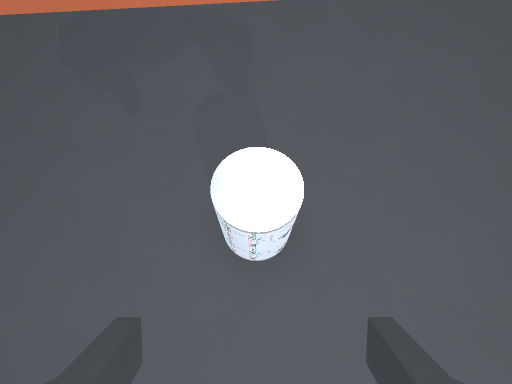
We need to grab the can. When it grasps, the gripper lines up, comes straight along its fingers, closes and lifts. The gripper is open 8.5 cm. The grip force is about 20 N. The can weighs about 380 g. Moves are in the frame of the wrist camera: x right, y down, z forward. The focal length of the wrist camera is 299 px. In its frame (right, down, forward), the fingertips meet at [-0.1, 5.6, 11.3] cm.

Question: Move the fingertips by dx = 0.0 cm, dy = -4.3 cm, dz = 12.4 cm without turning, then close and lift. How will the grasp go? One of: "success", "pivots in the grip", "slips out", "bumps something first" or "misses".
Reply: success

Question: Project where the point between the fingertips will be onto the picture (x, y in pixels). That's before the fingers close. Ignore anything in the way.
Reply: [255, 208]
